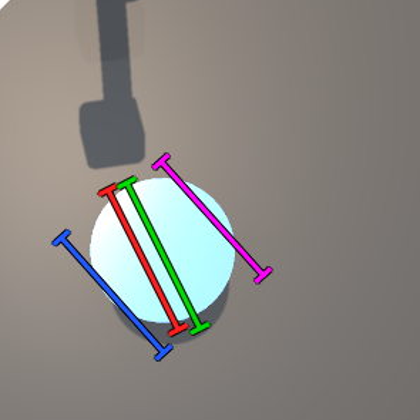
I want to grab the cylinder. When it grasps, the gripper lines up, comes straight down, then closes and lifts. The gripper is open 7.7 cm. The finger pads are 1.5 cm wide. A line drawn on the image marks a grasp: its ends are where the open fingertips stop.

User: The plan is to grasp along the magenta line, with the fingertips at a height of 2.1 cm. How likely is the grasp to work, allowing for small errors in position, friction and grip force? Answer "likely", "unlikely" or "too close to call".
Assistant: unlikely
